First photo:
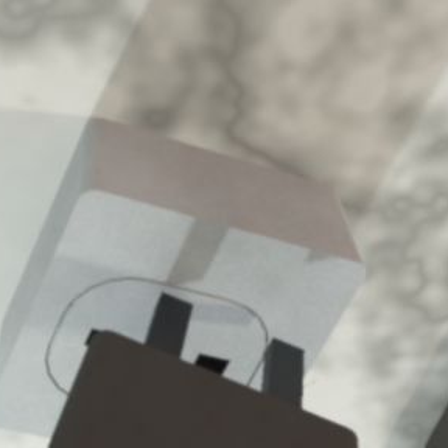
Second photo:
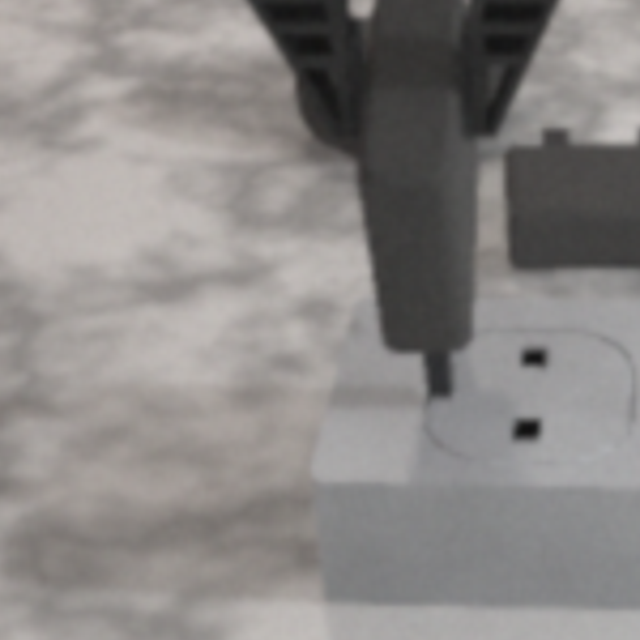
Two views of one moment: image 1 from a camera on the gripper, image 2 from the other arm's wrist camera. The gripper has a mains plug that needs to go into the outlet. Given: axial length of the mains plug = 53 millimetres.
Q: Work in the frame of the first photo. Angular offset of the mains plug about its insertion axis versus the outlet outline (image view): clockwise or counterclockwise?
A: counterclockwise
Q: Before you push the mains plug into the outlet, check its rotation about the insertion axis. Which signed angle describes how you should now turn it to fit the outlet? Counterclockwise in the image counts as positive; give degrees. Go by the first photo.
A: -2°
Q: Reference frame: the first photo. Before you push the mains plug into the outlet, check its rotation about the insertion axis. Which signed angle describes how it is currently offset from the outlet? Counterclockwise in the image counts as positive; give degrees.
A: +2°
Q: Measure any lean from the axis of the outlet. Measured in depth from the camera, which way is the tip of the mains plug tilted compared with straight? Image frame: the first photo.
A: Away from the camera
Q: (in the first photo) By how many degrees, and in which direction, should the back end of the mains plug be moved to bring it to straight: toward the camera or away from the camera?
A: 8°, away from the camera
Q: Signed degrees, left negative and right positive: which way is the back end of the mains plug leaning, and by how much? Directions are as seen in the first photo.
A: -13°
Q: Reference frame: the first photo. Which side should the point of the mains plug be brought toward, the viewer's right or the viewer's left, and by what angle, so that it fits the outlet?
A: The viewer's left, 13°
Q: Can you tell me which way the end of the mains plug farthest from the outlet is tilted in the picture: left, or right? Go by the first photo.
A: Left
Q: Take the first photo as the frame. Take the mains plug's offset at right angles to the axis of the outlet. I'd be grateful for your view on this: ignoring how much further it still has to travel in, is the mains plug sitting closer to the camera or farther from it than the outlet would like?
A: closer
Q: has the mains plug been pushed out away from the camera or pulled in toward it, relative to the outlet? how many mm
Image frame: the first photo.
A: pulled in toward the camera, 9 mm
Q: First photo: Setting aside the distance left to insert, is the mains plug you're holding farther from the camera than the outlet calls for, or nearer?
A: Nearer
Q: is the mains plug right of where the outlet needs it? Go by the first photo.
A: yes
